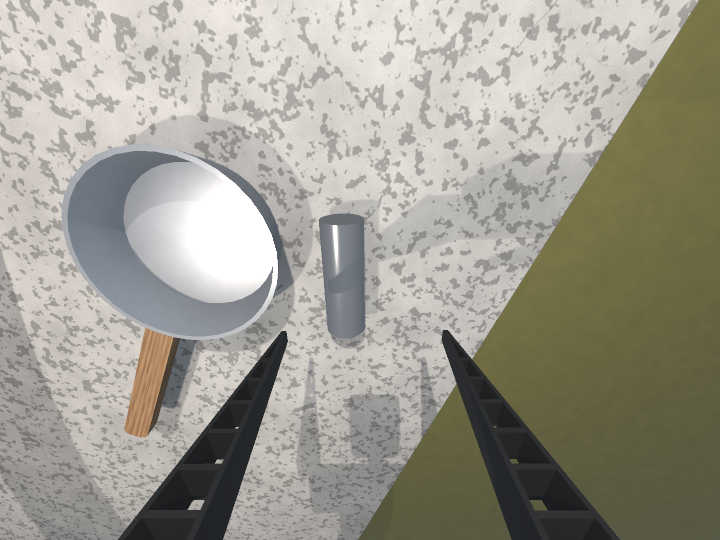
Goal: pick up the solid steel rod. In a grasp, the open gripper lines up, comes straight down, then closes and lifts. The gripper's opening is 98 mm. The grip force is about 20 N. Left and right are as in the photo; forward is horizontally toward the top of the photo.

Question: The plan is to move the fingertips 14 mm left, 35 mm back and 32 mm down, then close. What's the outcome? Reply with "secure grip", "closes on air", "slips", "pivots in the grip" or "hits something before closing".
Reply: closes on air

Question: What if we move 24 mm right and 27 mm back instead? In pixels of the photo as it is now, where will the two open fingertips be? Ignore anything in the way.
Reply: [327, 368] and [473, 367]

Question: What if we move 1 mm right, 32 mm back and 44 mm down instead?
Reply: [305, 333] and [425, 332]

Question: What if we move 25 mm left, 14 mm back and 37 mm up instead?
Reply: [227, 400] and [409, 399]

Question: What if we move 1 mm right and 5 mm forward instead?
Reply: [288, 329] and [445, 328]

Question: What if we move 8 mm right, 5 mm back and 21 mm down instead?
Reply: [306, 323] and [445, 322]

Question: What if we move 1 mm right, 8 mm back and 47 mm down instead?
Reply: [304, 307] and [427, 306]

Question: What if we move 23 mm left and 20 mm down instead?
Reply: [261, 317] and [401, 316]

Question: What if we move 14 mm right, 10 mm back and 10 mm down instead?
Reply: [313, 338] and [457, 337]
